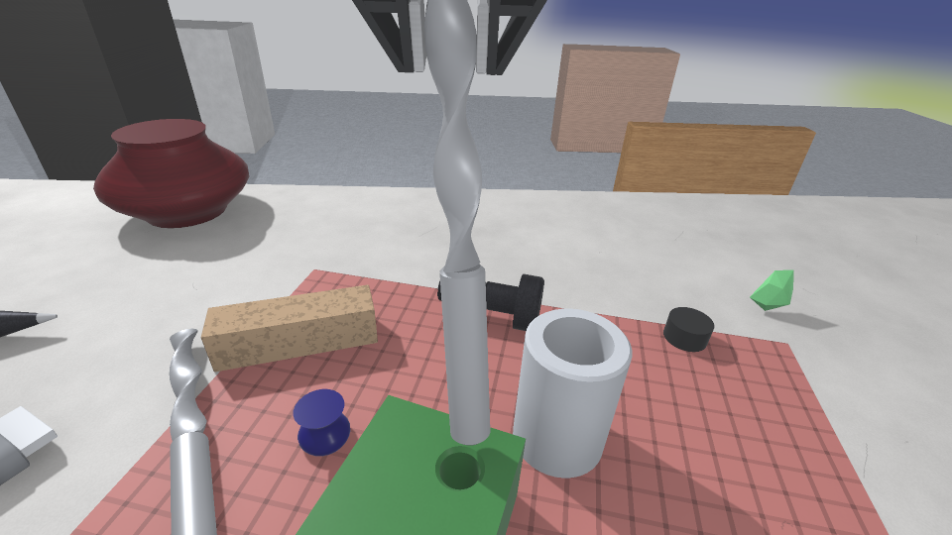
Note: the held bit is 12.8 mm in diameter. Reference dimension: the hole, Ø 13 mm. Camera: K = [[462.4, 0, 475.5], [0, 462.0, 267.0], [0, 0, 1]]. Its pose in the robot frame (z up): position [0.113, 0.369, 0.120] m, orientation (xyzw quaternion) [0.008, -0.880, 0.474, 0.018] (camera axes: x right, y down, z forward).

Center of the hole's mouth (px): (460, 467)
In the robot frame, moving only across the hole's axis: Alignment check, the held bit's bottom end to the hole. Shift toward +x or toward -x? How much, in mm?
+x, 3.0 mm
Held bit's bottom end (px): (470, 434)
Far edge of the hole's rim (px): (461, 449)
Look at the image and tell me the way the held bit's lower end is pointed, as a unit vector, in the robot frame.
[-0.07, 0.24, -0.97]
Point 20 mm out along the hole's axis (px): (461, 427)
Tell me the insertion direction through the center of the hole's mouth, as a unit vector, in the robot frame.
[0.00, 0.00, -1.00]
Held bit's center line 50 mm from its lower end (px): (463, 290)
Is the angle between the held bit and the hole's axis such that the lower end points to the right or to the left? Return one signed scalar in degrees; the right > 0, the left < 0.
5
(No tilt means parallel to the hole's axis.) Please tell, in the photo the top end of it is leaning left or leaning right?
left
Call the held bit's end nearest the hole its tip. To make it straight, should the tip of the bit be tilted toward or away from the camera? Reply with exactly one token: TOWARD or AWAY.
AWAY
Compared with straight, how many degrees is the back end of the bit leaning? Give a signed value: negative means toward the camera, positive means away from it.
+14°
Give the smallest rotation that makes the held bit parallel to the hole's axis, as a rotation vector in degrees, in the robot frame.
[-14, -4, 0]
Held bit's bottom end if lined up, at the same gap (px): (460, 453)
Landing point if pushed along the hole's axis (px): (469, 448)
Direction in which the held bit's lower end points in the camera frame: [0.04, 0.94, 0.33]
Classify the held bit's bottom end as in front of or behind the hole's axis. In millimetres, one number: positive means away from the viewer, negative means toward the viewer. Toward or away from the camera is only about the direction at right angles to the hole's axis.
7.0
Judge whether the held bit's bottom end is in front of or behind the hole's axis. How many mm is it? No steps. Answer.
Behind, 7.0 mm
